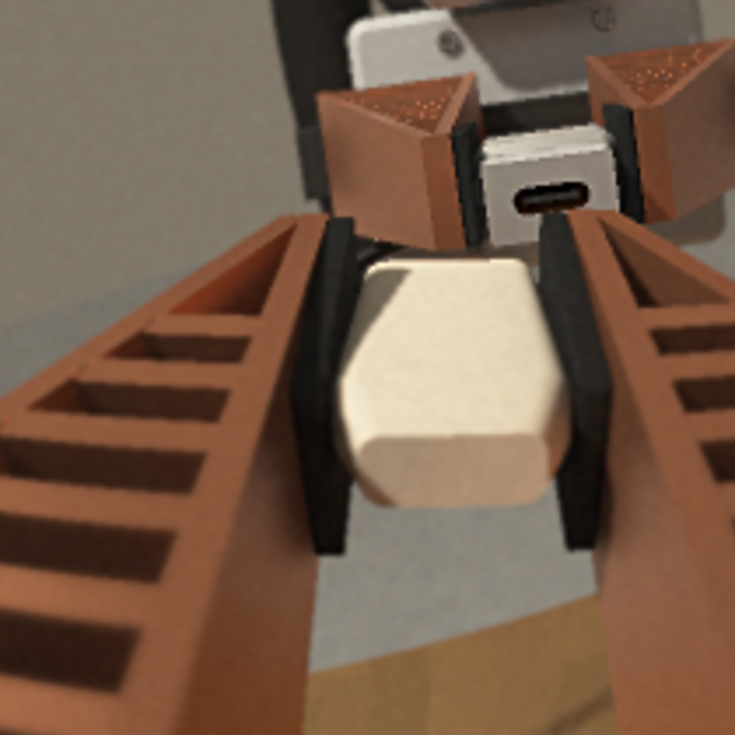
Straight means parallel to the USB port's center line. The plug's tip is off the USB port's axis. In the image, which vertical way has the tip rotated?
Up
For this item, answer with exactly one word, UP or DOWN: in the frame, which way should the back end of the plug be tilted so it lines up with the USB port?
UP
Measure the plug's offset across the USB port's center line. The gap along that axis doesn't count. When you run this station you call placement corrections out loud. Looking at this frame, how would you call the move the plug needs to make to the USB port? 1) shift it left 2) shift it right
2
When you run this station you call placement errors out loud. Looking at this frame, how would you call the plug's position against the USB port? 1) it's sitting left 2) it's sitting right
1
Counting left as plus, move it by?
-10.1 mm
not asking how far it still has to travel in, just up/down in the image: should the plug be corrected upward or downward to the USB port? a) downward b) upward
b
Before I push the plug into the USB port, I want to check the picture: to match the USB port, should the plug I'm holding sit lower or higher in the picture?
higher
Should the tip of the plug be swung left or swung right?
It should be swung right.
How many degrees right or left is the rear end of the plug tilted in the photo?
5.3° right.
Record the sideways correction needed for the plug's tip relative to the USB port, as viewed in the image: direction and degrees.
Right, 5.3°
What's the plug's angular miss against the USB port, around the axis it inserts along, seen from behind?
7.2 degrees clockwise
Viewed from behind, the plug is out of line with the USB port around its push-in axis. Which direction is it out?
Clockwise
